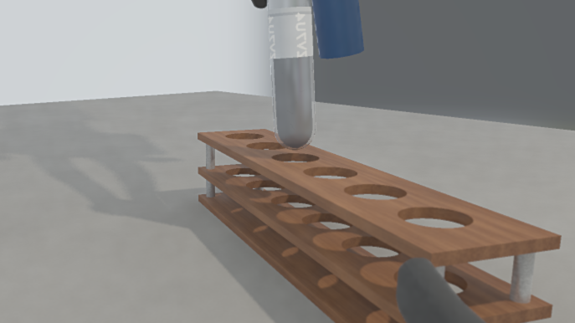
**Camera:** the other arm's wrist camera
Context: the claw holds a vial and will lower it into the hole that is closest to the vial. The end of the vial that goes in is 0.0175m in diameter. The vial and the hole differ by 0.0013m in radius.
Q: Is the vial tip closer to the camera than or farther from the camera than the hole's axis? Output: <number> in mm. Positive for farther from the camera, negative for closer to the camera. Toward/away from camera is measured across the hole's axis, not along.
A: 0
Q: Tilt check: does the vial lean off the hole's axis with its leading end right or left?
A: Right
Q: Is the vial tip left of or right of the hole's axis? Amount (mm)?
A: 0 mm
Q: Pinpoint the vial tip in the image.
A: (295, 149)
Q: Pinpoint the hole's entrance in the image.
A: (295, 157)
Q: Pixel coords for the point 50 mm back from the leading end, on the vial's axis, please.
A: (290, 28)
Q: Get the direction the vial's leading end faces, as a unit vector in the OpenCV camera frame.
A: [0.07, 0.98, 0.20]
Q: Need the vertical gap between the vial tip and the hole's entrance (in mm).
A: 3 mm
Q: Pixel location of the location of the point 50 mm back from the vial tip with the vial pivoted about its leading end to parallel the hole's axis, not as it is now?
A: (298, 27)
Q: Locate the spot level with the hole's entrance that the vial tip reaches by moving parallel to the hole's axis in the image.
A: (295, 157)
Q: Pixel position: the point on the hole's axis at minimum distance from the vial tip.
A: (295, 149)
